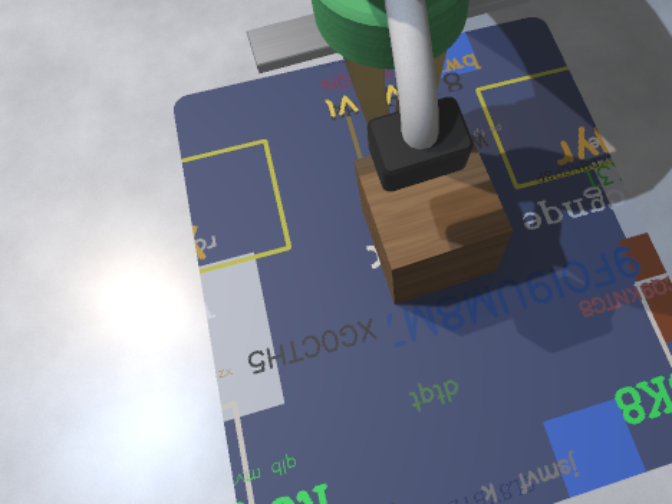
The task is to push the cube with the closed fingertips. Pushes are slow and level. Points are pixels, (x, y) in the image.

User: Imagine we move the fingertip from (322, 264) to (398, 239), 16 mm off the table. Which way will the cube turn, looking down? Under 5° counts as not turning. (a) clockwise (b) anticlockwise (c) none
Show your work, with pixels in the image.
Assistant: In the image, it goes mostly right.
The center of mass is at (429, 219). Projected to the push's height, it's at (428, 229).
The push's line passes through the center of mass.
Pushing right, through the center of mass, slides it with almost no turn.
Answer: c
